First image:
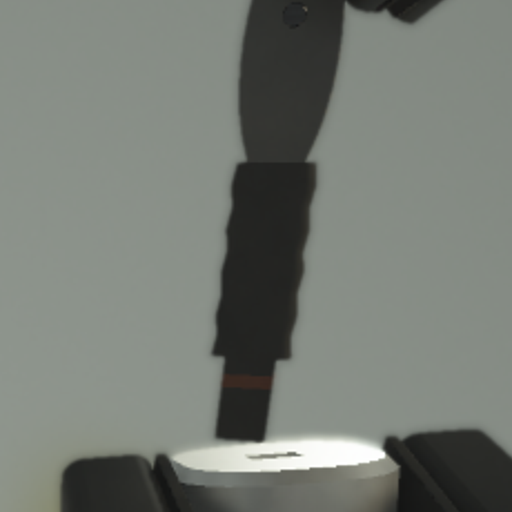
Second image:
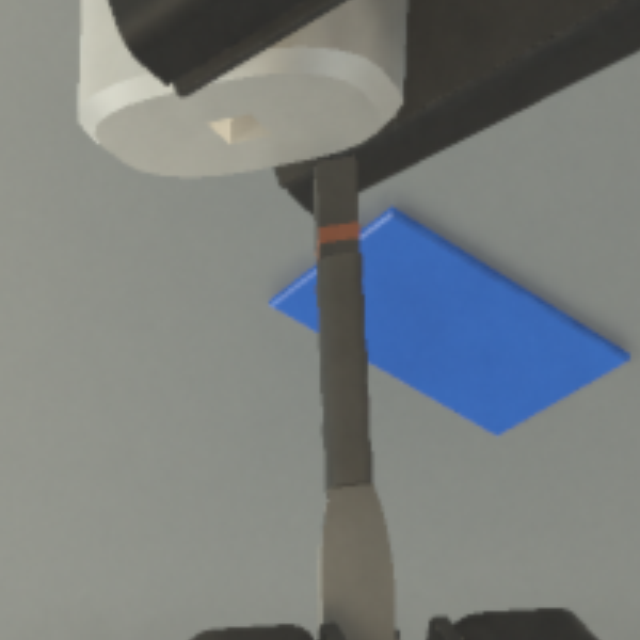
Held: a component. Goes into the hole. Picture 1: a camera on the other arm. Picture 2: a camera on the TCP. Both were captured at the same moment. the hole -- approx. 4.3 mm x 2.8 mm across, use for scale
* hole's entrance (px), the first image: (273, 455)
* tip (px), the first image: (239, 438)
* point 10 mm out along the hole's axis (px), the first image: (276, 335)
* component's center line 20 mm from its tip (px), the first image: (274, 175)
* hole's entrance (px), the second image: (239, 129)
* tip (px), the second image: (333, 171)
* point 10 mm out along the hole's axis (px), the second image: (233, 291)
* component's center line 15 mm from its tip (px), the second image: (344, 403)
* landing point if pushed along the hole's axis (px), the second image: (335, 133)
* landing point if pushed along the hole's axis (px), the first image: (239, 467)

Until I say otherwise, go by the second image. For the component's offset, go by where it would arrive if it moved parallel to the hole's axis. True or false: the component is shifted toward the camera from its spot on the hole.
False

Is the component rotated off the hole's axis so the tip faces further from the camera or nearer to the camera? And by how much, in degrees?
7 deg further

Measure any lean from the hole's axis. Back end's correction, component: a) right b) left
b

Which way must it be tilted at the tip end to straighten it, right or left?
right

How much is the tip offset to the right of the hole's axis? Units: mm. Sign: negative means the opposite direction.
6

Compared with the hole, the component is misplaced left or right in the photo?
Right

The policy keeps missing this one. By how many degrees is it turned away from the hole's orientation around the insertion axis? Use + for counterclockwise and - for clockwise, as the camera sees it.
-20°

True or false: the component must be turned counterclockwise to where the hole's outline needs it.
True
